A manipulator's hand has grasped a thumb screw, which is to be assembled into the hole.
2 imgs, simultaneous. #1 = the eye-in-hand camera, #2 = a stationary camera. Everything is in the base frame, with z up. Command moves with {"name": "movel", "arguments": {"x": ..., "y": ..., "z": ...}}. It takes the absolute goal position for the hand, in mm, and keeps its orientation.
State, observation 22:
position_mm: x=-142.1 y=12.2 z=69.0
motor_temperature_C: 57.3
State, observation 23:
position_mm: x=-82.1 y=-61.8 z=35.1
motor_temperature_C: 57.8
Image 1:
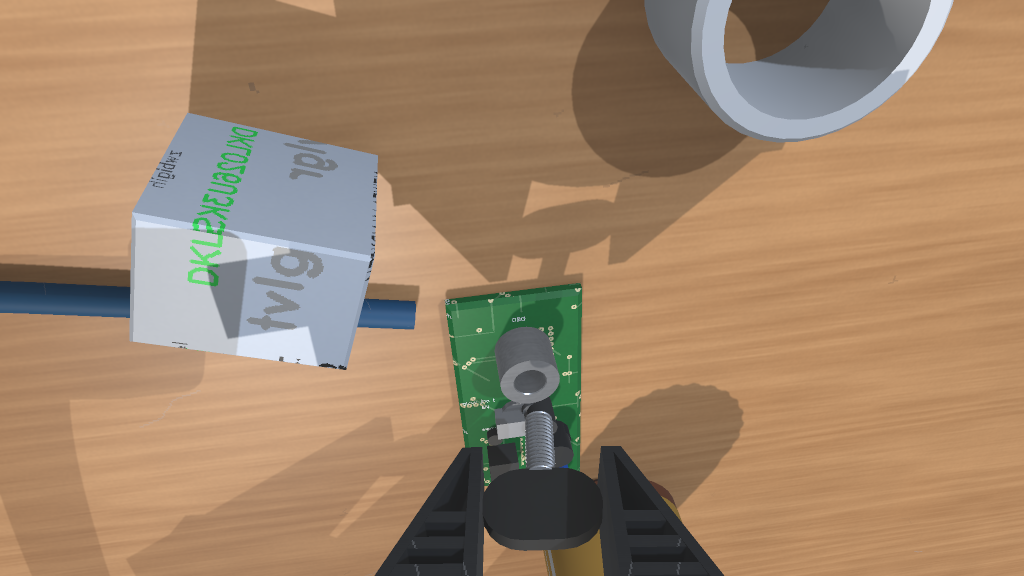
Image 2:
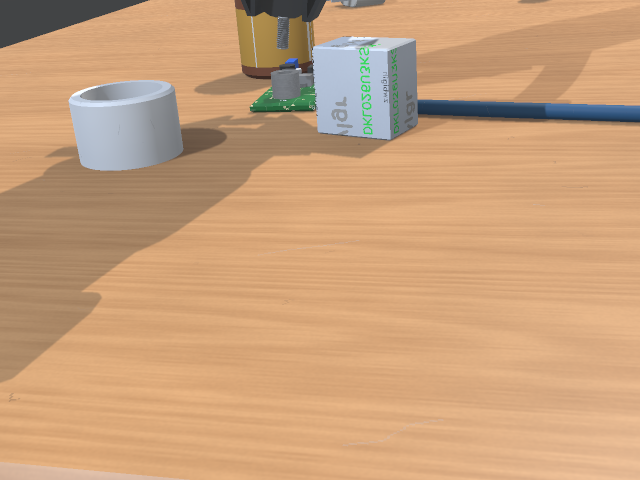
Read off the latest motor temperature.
57.8 C
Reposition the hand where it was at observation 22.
{"name": "movel", "arguments": {"x": -142.1, "y": 12.2, "z": 69.0}}
